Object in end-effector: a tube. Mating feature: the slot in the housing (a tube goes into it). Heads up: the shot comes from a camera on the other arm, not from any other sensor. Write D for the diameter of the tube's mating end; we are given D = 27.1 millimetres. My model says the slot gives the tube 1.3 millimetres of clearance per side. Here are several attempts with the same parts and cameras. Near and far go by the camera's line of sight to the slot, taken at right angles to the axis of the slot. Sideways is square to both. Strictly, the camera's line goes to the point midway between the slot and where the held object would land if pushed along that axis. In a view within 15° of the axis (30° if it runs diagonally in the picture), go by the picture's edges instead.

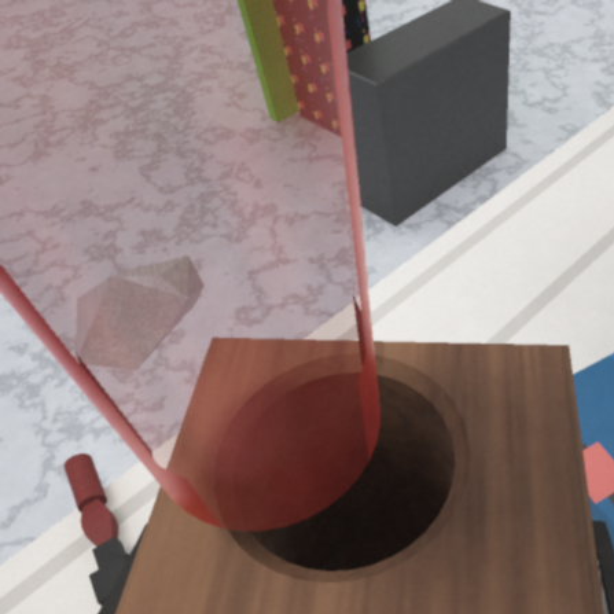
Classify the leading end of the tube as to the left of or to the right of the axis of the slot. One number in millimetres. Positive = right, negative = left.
-7.6
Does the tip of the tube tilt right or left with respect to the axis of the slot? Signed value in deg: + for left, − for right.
0
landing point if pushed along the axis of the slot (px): [282, 456]
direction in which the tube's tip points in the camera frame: [-0.03, 0.59, 0.80]

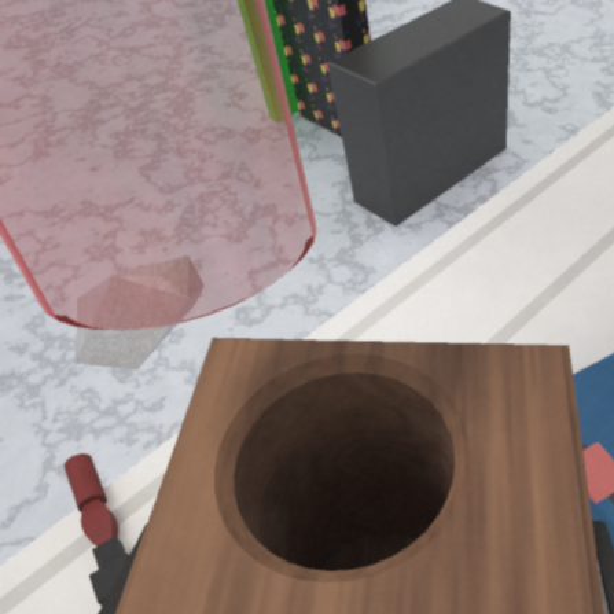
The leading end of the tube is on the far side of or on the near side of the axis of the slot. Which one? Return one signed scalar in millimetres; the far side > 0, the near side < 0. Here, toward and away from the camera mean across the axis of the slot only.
+10.1
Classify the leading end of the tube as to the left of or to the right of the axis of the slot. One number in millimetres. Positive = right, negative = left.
-9.5
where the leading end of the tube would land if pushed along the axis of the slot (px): [254, 419]
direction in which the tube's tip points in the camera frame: [0.09, 0.80, 0.59]

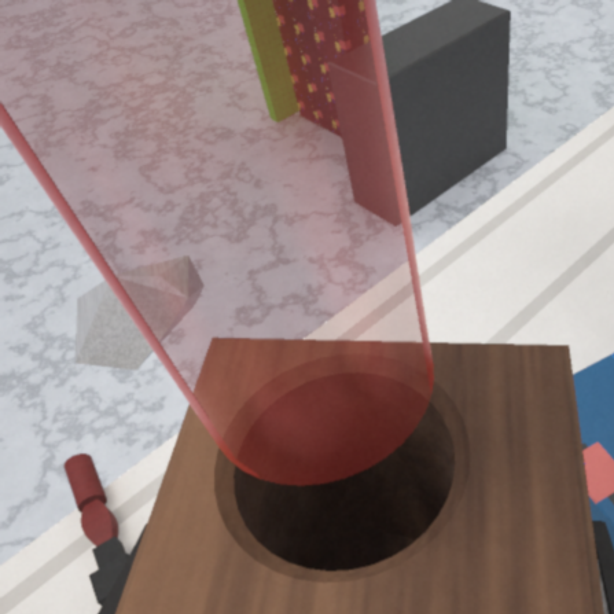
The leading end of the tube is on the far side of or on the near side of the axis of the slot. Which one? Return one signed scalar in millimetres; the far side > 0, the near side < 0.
+2.7
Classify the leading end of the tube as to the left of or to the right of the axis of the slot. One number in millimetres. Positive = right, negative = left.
-0.4
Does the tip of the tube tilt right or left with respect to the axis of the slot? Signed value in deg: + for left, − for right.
-4
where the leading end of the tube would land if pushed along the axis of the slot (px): [336, 437]
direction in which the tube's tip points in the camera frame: [0.09, 0.66, 0.75]

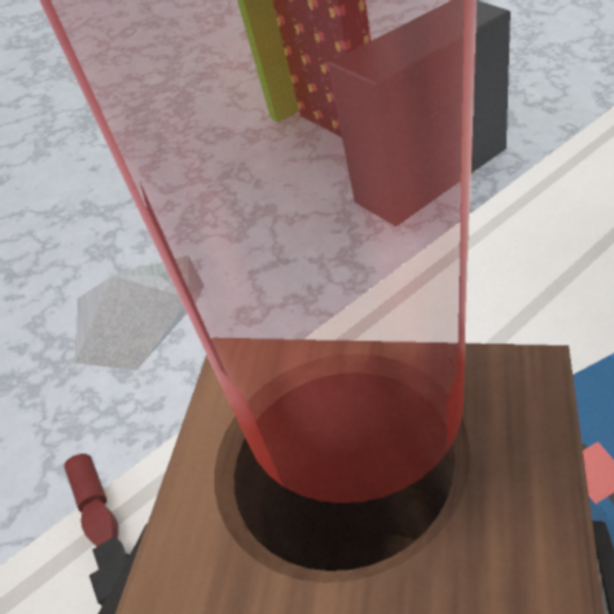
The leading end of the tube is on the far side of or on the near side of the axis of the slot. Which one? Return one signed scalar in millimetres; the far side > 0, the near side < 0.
+1.9
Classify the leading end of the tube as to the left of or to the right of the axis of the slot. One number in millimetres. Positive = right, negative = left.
+2.8
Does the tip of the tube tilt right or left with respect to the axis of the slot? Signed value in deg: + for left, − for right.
0
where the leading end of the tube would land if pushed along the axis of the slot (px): [361, 436]
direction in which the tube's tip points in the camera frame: [0.01, 0.65, 0.76]

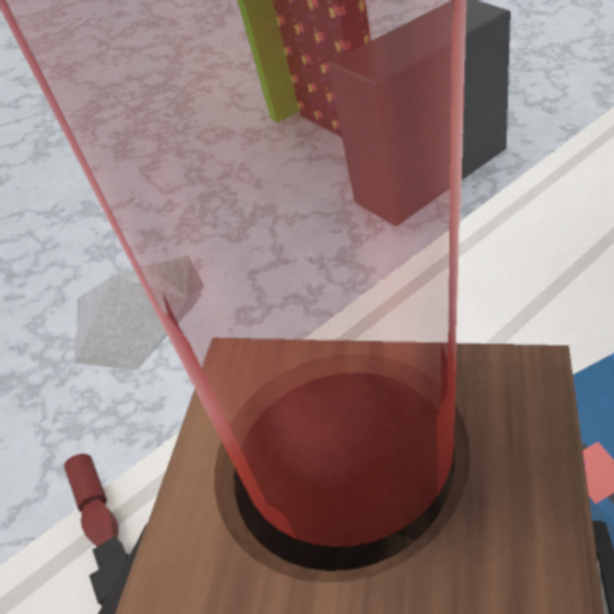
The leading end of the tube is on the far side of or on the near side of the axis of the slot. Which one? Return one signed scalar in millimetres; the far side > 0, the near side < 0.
-0.4
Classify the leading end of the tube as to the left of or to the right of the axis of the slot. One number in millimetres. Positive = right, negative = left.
+1.0
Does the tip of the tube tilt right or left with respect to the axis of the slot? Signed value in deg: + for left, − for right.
0
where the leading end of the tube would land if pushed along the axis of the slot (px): [351, 453]
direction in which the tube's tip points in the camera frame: [0.00, 0.65, 0.76]
